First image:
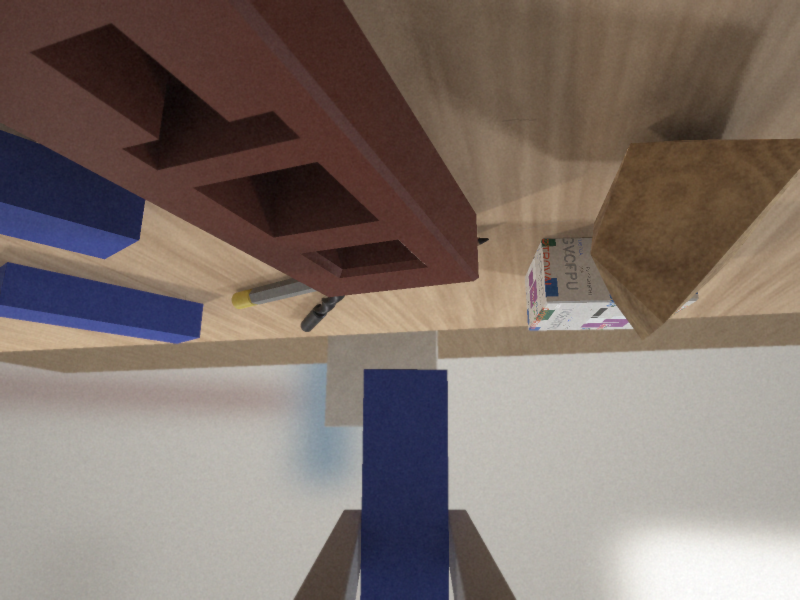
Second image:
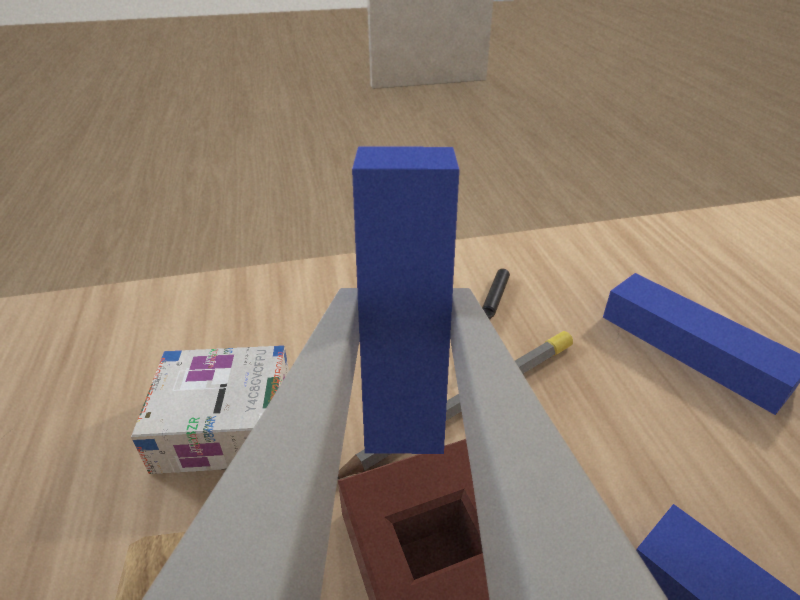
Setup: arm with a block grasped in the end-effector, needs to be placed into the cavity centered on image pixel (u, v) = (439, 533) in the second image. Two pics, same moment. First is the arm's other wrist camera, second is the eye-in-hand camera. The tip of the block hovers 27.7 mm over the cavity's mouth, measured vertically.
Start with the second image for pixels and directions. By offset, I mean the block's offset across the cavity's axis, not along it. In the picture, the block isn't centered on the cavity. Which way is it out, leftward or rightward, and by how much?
Leftward, 12 mm
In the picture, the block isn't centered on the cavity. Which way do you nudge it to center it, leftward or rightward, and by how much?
Rightward, 12 mm
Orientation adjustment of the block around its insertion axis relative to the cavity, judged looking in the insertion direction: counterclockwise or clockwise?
counterclockwise
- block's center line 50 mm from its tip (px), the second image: (405, 292)
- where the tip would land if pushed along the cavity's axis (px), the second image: (404, 483)
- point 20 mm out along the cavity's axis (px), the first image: (364, 330)
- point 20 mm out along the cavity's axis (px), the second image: (441, 498)
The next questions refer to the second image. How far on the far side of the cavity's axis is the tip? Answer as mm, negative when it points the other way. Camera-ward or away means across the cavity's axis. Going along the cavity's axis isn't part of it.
+17
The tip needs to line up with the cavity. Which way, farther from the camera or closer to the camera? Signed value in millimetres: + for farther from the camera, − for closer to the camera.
-17
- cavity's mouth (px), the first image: (366, 260)
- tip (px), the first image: (405, 369)
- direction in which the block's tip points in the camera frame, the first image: [0.00, -0.99, 0.15]
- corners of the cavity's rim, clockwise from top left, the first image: (310, 255), (394, 243), (419, 266), (342, 275)
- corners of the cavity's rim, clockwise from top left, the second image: (392, 520), (461, 495), (488, 547), (414, 576)
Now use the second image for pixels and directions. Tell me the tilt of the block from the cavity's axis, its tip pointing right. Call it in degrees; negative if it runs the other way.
0
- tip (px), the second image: (404, 432)
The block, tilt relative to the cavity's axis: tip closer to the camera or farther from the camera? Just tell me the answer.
closer
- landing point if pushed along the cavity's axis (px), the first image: (405, 280)
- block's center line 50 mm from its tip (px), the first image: (404, 548)
